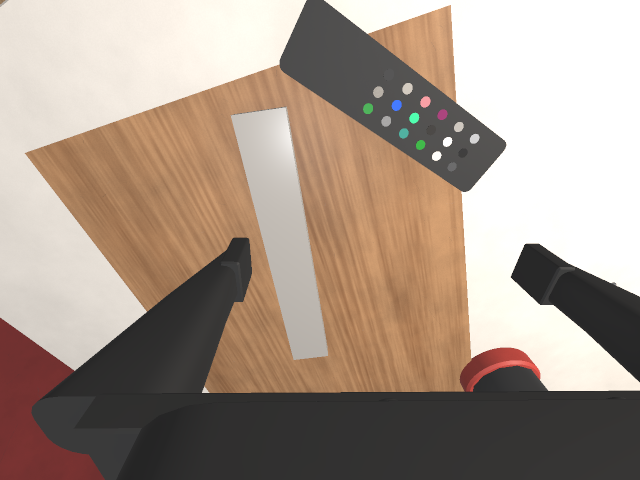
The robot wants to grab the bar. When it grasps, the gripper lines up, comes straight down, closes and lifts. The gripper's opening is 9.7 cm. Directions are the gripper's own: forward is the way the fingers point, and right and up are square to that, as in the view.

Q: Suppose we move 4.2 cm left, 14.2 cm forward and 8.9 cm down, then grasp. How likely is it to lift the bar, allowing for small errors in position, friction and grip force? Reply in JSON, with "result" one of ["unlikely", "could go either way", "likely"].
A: {"result": "likely"}

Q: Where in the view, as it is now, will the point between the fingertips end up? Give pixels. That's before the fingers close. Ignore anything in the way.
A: (291, 259)

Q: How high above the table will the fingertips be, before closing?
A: 0.7 cm
